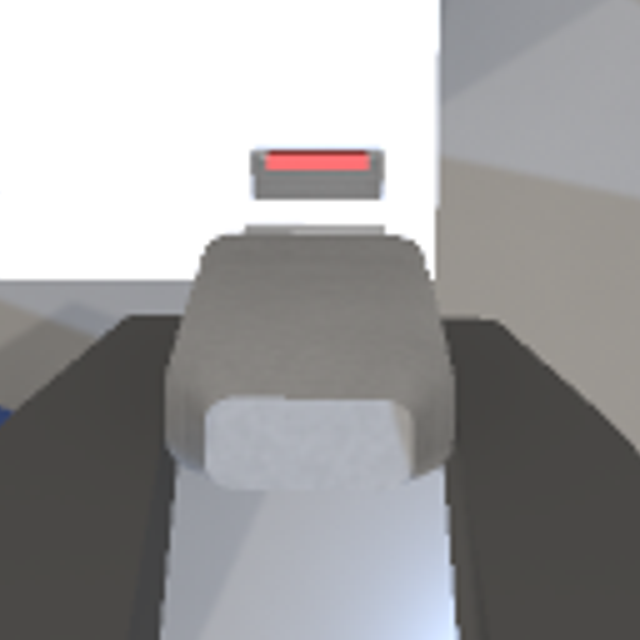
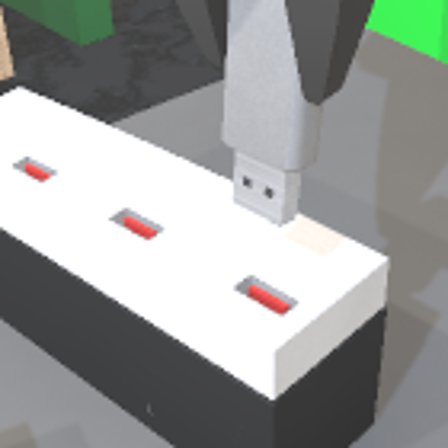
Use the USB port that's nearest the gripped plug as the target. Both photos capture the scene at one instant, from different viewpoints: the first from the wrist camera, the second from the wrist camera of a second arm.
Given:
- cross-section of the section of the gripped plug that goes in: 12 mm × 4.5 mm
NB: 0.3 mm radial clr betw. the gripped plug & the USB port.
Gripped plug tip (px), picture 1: (314, 249)
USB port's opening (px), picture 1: (317, 174)
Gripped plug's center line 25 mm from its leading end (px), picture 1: (312, 328)
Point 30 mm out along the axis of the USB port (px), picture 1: (316, 297)
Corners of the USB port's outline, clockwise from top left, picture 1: (250, 149), (383, 148), (383, 199), (251, 199)
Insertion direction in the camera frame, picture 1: [-0.02, -0.27, 0.96]
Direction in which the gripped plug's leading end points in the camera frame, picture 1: [-0.01, -0.13, 0.99]
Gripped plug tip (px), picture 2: (263, 211)
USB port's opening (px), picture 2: (265, 295)
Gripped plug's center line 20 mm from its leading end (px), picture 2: (272, 110)
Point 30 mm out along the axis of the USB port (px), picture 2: (262, 165)
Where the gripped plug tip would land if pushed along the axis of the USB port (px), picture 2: (265, 294)
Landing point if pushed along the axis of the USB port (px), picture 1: (315, 172)

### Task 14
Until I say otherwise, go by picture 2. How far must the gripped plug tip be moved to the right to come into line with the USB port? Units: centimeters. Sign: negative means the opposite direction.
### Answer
0.00

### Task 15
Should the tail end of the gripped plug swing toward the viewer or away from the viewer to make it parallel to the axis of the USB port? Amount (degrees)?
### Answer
6° toward

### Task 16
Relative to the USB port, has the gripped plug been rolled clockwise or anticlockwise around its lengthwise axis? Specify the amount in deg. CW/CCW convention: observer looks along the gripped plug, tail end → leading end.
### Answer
1° clockwise

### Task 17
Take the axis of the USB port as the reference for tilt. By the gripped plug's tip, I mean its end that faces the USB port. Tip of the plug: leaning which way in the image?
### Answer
Left

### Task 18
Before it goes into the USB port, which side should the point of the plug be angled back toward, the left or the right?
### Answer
It should be angled back toward the right.

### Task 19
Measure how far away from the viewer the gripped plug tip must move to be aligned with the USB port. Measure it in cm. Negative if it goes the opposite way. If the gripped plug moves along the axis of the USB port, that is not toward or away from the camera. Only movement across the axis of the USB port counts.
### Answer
-0.03
